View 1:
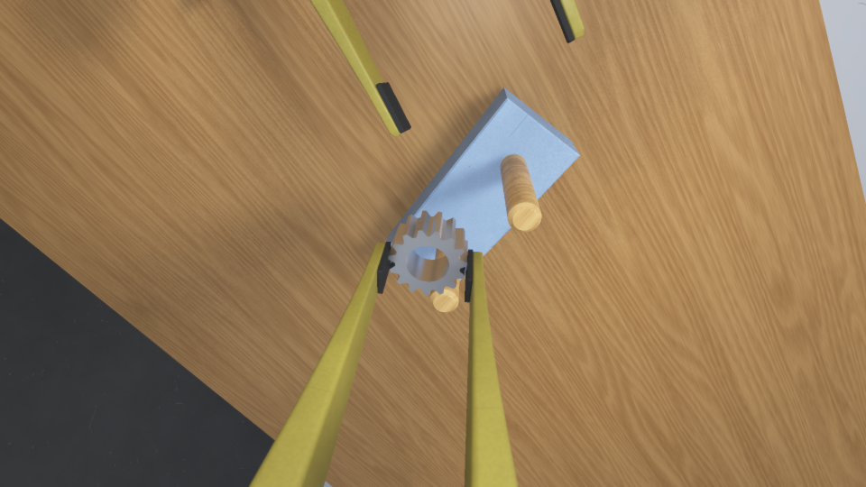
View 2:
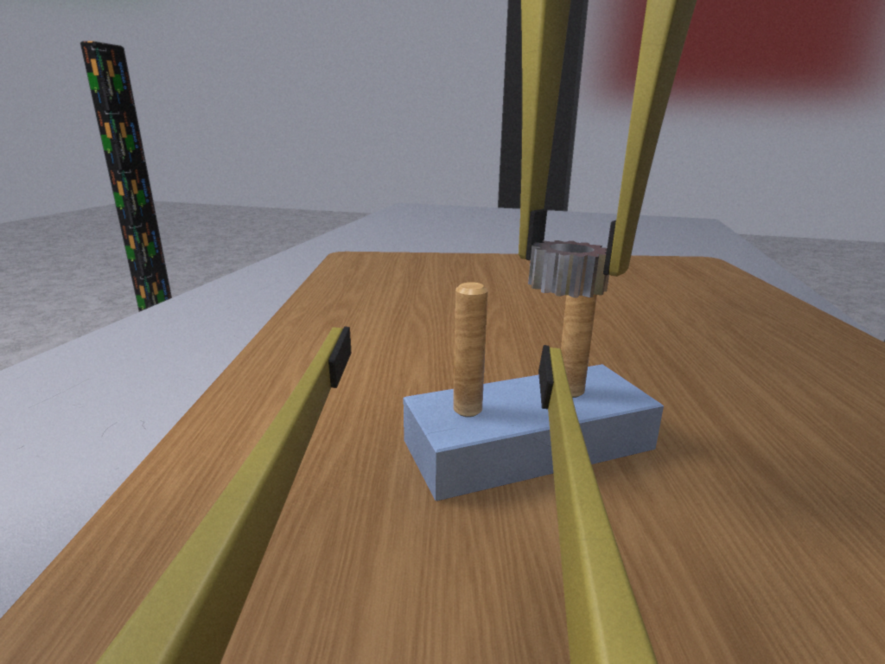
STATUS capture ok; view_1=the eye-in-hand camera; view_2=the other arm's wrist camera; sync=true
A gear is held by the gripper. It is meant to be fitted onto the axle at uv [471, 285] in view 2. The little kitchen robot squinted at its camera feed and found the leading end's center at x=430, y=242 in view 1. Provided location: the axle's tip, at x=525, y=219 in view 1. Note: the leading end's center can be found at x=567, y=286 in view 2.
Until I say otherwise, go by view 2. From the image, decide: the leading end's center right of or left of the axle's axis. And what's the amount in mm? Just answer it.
33 mm right
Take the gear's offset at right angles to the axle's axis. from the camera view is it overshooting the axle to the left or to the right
to the right
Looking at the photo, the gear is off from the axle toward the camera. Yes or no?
Yes
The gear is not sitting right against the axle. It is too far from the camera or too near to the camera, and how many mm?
Too near to the camera, by 6 mm.
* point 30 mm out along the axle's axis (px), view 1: x=535, y=268
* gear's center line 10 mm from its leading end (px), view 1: x=428, y=258
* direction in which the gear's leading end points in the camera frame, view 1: [0.09, -0.54, 0.84]
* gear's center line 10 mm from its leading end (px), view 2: x=570, y=257
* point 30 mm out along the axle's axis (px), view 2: x=474, y=200
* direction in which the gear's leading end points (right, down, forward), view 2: [-0.04, 0.93, 0.36]
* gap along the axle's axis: 3 mm
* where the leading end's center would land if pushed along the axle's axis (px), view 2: x=566, y=296
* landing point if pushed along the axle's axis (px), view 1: x=431, y=238
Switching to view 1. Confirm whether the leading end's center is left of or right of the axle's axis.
left
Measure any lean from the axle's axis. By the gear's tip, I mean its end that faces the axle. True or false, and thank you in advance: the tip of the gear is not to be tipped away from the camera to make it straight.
False
